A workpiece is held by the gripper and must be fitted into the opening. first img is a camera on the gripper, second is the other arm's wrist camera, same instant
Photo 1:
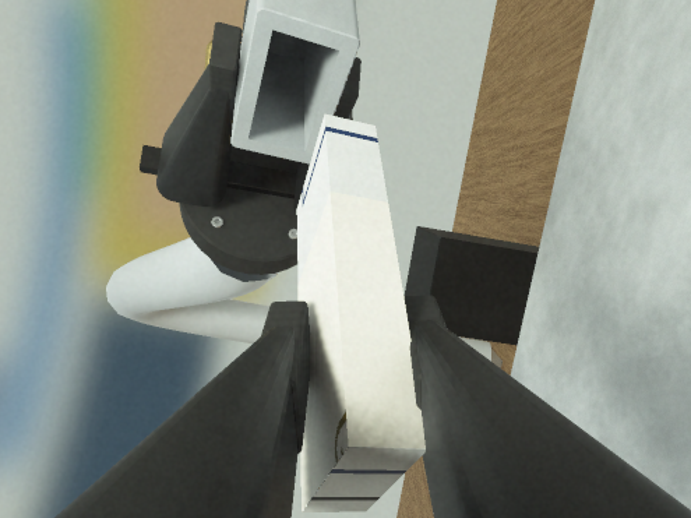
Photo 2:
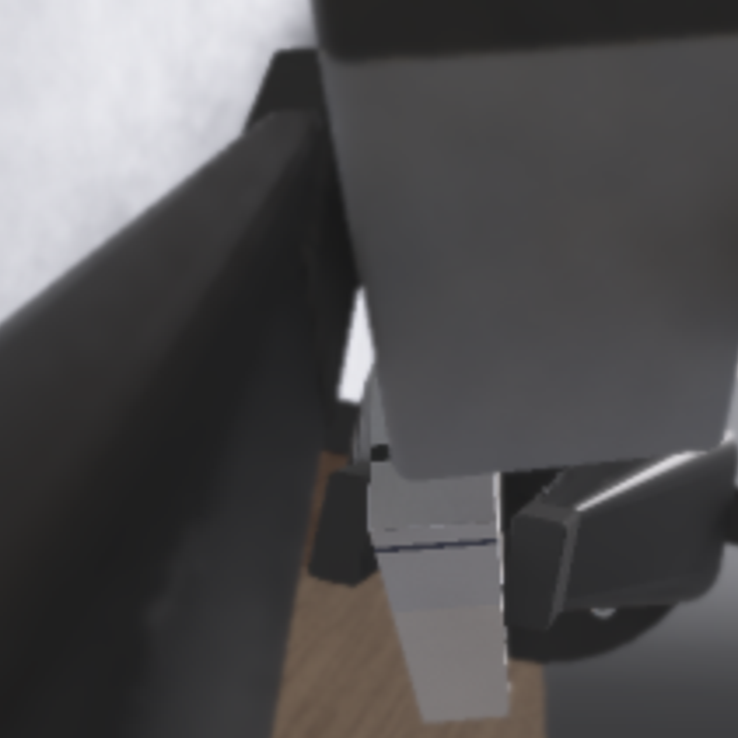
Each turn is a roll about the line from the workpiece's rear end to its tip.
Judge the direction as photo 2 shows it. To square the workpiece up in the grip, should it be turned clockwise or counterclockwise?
Clockwise
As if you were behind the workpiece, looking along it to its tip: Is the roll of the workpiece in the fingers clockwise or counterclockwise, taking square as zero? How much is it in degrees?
18° clockwise
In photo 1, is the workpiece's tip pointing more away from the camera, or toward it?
Away
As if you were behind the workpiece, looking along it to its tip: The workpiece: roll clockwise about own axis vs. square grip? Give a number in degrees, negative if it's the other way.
18
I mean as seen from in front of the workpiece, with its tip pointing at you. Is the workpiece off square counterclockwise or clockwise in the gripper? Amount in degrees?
18° counterclockwise
